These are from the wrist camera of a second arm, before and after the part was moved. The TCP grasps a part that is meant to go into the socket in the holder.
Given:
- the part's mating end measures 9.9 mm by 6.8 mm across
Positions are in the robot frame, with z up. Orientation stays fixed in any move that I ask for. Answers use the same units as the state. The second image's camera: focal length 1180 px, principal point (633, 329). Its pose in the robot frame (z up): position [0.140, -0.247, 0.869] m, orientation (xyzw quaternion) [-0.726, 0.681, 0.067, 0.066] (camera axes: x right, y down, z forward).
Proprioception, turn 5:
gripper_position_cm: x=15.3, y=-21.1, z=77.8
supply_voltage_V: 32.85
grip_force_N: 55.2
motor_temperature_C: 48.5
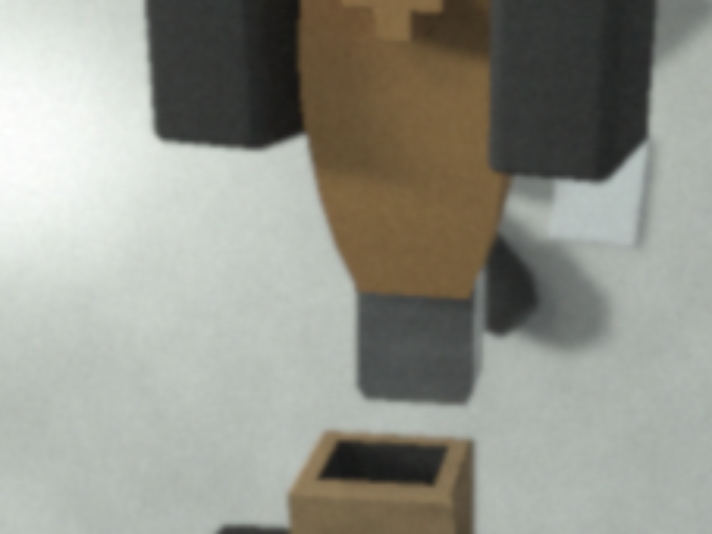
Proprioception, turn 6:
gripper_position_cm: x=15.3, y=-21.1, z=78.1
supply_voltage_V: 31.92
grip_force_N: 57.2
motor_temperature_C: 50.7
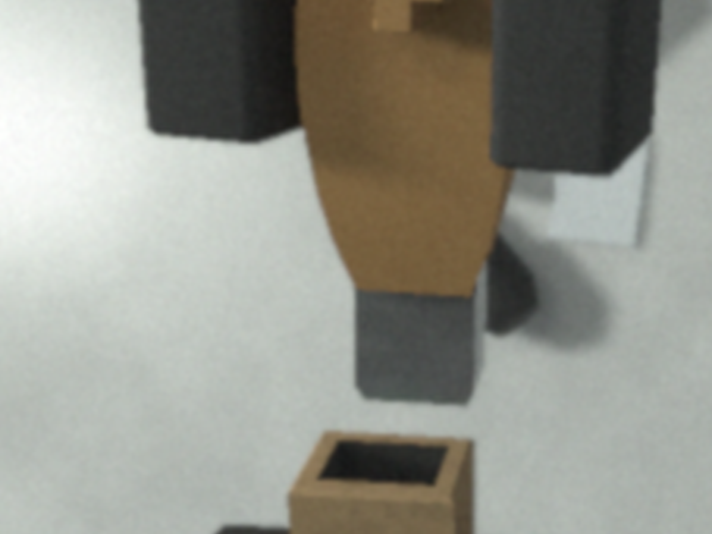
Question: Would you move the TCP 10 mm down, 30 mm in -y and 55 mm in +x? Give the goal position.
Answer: x=20.8, y=-24.1, z=77.1
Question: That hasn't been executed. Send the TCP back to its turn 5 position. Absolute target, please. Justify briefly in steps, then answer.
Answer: Now at x=15.3, y=-21.1, z=78.1
Move by x=0.0, y=0.0, z=-0.3
x: 15.3 + 0.0 = 15.3
y: -21.1 + 0.0 = -21.1
z: 78.1 - 0.3 = 77.8
Answer: x=15.3, y=-21.1, z=77.8
